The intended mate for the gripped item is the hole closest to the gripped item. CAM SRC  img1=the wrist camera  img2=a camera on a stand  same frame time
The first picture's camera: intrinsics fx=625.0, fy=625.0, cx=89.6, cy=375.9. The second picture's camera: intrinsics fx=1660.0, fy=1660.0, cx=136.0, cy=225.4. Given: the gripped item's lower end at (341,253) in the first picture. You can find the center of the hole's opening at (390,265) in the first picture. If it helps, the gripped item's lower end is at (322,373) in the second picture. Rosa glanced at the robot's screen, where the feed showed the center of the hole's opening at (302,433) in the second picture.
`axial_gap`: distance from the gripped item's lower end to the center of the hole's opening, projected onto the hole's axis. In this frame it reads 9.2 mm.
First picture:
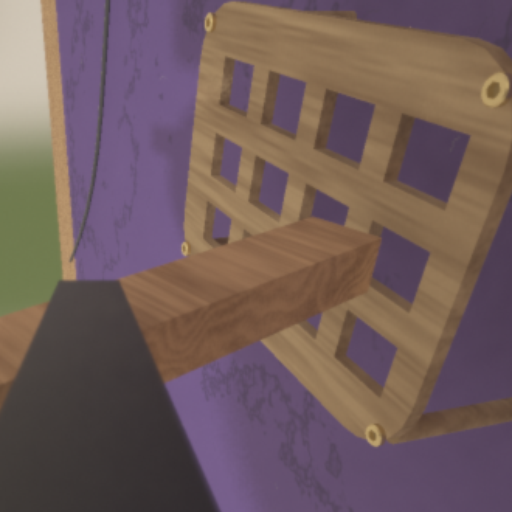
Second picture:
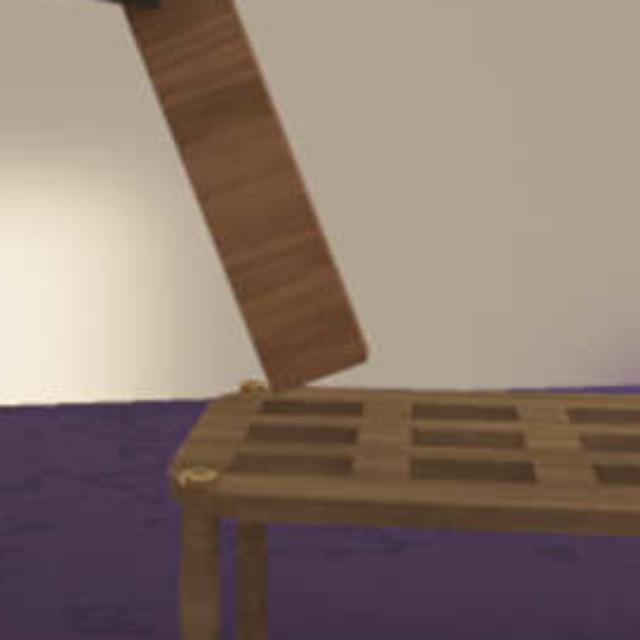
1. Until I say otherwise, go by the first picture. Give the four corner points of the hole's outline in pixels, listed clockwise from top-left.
(372,219), (430,252), (409,313), (356,276)

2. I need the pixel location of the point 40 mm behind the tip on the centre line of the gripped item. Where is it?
(185,312)

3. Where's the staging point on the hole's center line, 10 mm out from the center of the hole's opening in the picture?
(344,271)

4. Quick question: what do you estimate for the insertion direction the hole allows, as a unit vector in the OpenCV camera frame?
[0.96, -0.14, 0.23]

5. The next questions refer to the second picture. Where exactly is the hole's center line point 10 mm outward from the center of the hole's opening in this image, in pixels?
(302,364)

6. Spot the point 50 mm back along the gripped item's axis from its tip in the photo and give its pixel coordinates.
(193,42)

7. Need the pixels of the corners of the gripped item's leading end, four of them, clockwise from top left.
(277,384), (369,350), (369,361), (273,396)

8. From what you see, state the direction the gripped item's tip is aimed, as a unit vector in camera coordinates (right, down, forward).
[0.36, 0.93, 0.02]

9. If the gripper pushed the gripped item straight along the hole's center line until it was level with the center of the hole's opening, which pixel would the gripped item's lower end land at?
(321,437)

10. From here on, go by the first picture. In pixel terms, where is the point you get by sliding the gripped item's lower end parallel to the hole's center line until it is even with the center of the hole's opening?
(383,248)

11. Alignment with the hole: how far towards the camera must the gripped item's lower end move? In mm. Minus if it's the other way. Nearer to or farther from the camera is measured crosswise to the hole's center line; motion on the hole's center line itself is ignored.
+2

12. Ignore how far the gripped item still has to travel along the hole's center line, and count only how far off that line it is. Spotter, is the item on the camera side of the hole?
No

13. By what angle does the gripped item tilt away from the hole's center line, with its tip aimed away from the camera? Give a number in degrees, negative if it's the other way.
+19

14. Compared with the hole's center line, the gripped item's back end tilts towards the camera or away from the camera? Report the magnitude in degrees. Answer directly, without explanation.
towards, 19 deg

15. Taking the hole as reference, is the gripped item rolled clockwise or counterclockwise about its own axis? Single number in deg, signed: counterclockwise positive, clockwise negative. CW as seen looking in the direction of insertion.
+2

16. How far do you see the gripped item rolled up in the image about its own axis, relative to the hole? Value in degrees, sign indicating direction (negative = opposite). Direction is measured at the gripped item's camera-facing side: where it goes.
+2

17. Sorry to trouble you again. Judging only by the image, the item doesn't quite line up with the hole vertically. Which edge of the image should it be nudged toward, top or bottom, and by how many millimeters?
Bottom, 3 mm

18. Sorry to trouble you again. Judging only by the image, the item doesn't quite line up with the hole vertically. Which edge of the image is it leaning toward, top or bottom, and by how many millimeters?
Top, 3 mm

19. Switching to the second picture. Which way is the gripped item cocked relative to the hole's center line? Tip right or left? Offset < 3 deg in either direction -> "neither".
right
